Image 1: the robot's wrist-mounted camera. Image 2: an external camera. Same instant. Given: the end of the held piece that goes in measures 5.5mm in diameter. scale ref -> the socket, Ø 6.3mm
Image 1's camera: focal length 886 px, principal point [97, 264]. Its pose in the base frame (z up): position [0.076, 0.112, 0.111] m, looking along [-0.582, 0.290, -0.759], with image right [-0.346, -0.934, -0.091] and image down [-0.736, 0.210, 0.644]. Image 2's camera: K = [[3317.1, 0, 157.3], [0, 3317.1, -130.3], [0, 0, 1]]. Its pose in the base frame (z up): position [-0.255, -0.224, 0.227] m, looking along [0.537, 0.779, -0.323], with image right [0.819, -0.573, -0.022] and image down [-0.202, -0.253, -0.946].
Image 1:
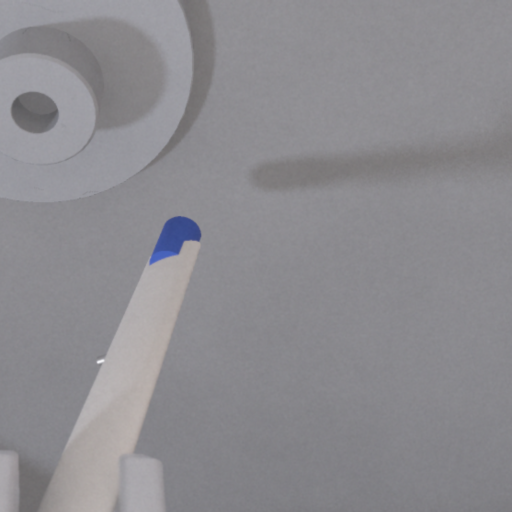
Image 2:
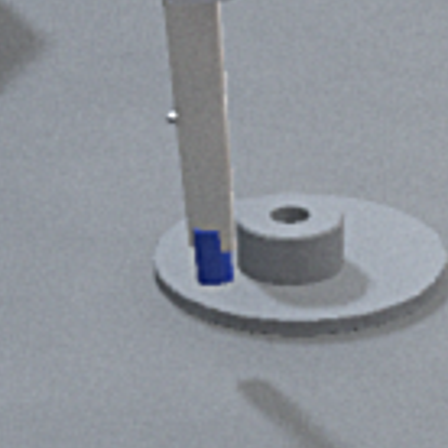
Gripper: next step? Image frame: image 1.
Tilt the held piece's back end 12° to the right and 2° toward the viewer, pivoting on its leading end. Move the held piece 22.1 mm to the left and 15.4 mm toward the viewer. Then guide it straight in.
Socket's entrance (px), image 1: [34, 113]
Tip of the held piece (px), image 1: [182, 231]
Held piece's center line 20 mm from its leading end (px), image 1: [145, 326]
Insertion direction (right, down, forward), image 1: [0.09, -0.64, 0.76]
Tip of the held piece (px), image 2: [215, 280]
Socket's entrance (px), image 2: [289, 214]
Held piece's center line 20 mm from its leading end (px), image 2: [204, 148]
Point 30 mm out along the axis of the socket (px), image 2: [288, 33]
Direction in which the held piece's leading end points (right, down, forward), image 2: [0.09, 0.99, 0.12]
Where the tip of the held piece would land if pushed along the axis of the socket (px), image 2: [215, 285]
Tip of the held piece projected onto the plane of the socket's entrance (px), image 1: [182, 228]
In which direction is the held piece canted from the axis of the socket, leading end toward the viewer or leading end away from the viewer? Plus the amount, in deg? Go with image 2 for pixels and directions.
12° toward
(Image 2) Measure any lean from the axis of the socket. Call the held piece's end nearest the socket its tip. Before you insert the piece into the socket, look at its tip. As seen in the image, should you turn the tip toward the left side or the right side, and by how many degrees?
The left side, 4 degrees
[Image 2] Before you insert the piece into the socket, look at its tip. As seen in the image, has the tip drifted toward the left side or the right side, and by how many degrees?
The right side, 4 degrees
